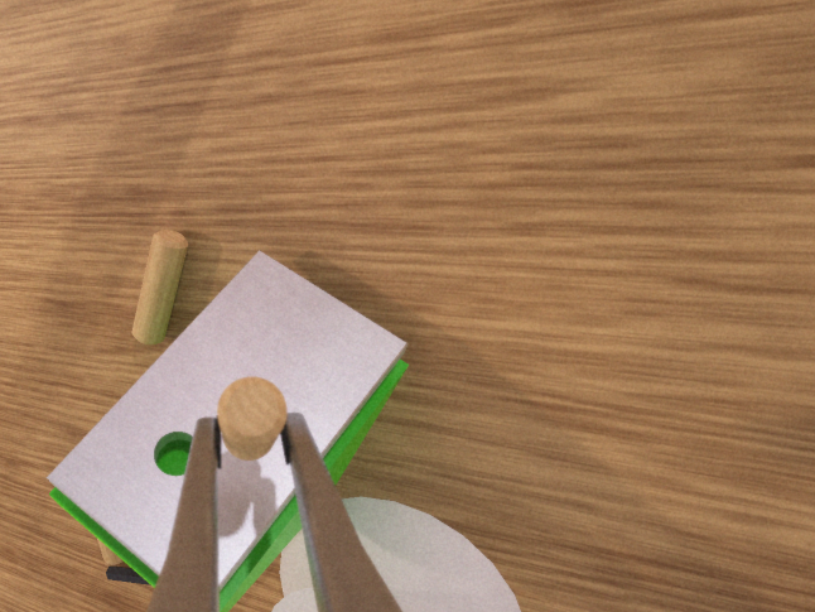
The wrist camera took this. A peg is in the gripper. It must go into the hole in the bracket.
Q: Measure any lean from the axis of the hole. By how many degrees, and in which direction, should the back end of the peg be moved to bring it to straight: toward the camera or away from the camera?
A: 15°, away from the camera
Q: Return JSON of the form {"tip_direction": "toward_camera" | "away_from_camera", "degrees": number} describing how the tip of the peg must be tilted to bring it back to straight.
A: {"tip_direction": "toward_camera", "degrees": 15}
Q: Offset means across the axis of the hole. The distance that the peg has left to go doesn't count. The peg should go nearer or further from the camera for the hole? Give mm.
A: Further, 6.9 mm.
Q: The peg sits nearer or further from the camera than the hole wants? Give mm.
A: Nearer, 6.9 mm.
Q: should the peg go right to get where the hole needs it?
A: no
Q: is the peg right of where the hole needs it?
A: yes
